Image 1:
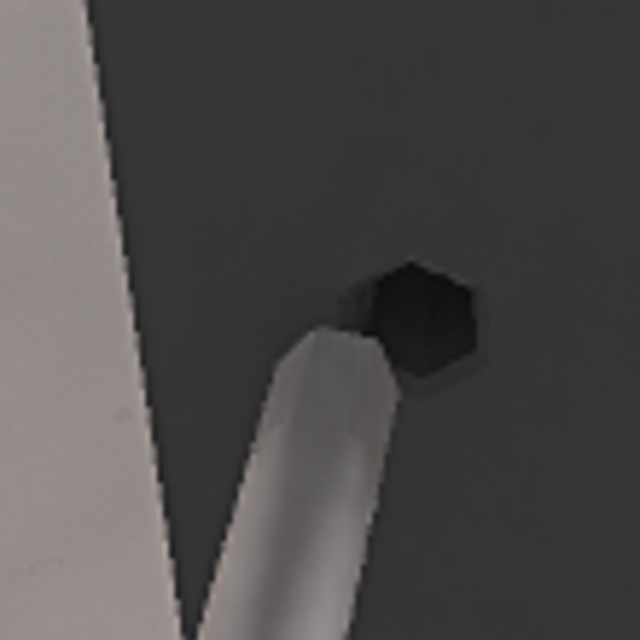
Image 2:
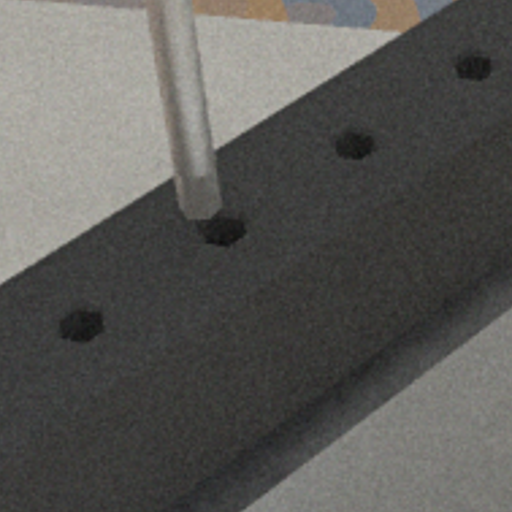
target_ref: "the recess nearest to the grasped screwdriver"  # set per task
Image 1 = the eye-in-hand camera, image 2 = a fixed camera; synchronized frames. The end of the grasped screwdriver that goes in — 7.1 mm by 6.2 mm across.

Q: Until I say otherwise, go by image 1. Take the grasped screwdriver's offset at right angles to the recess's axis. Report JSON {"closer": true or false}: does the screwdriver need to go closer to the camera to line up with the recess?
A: {"closer": true}
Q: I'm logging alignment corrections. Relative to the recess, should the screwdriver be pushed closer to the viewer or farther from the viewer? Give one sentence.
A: It should be pushed closer to the viewer.
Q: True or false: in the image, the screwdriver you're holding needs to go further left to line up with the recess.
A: False
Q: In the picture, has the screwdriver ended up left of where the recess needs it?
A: Yes
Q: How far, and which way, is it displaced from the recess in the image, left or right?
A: 3.7 mm left
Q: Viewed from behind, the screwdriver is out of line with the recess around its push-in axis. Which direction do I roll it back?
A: Clockwise
